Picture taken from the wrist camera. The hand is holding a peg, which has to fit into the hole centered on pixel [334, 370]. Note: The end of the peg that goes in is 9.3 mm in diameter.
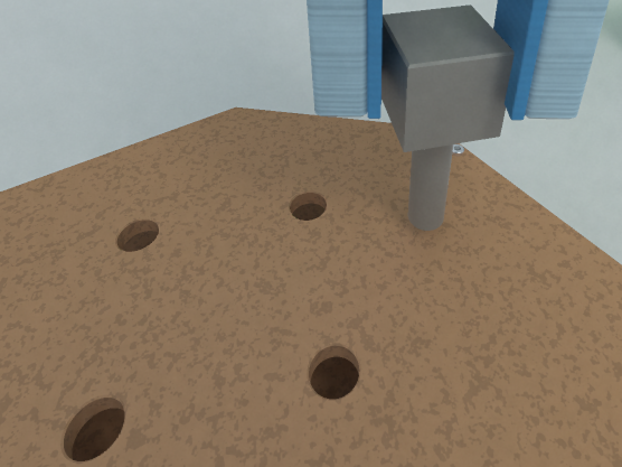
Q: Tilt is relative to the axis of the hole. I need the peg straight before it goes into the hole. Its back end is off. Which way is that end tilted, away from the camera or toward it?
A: Toward the camera.

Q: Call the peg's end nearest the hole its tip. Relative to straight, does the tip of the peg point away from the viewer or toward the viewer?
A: away

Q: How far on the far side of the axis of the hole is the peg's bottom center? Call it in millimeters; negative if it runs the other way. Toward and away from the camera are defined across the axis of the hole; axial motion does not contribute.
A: 37
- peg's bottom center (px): [425, 215]
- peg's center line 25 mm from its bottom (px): [432, 144]
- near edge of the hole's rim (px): [331, 398]
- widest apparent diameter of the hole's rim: 54 px
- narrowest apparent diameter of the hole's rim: 50 px
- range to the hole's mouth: 11.1 cm
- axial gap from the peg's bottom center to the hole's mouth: 4 mm
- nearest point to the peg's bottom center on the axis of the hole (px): [333, 359]
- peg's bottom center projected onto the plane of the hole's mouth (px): [424, 226]
